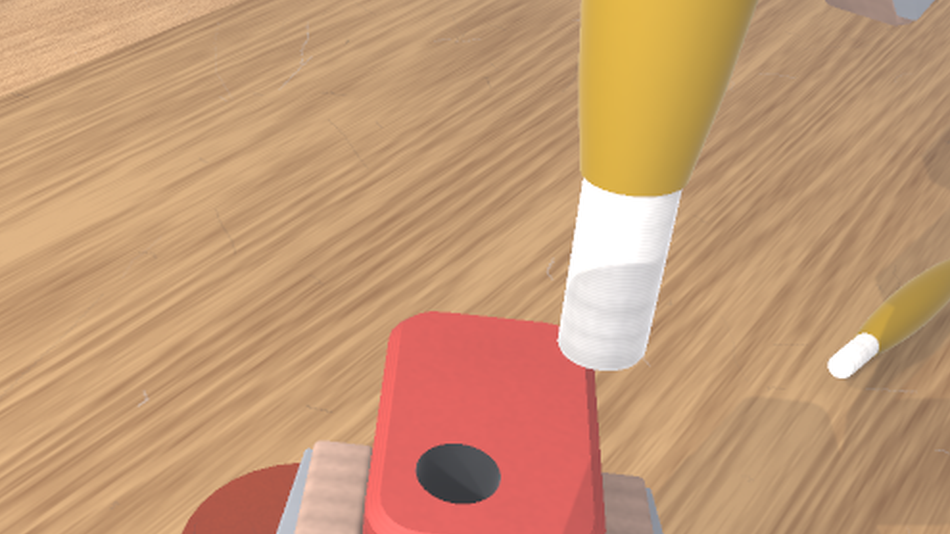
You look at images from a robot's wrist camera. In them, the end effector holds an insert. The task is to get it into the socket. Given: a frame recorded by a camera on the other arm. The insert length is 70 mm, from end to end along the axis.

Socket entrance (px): [458, 473]
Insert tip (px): [600, 347]
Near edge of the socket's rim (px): [449, 502]
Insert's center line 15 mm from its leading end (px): [637, 156]
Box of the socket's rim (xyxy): [415, 443, 500, 504]
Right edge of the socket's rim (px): [500, 482]
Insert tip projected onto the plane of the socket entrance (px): [572, 447]

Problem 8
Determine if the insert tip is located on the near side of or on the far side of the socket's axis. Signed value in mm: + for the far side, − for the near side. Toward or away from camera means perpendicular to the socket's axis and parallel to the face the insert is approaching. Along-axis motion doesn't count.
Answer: 6

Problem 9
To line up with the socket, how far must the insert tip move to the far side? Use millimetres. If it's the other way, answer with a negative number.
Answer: -6

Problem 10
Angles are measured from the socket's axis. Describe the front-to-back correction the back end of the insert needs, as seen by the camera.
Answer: Leaning toward the camera

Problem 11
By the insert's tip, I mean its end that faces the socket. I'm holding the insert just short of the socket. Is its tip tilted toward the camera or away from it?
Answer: Toward the camera.

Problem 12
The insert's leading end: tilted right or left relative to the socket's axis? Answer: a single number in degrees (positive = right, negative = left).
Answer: 3.7

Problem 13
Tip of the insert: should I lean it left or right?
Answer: Left.
